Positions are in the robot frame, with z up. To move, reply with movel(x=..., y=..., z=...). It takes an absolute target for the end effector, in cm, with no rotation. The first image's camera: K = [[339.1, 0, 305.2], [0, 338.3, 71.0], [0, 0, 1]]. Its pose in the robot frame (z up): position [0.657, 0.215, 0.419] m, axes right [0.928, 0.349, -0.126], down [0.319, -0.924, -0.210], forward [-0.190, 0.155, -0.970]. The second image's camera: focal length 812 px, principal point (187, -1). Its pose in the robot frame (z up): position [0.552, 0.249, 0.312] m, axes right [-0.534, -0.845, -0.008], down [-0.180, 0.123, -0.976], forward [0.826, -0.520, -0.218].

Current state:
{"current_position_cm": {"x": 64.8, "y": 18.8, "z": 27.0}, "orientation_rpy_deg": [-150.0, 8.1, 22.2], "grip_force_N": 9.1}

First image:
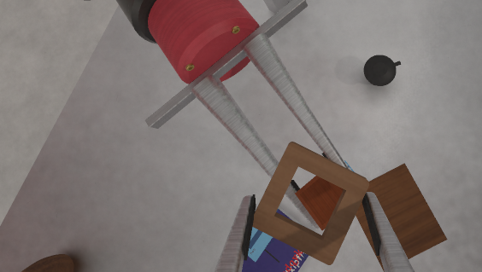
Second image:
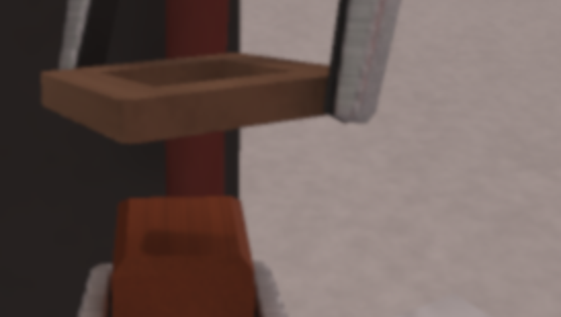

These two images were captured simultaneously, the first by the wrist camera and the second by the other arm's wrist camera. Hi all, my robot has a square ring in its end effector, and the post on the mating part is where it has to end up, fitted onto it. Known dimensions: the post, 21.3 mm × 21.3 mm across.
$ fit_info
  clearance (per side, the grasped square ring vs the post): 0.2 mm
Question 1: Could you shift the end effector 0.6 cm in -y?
movel(x=64.8, y=18.2, z=27.0)
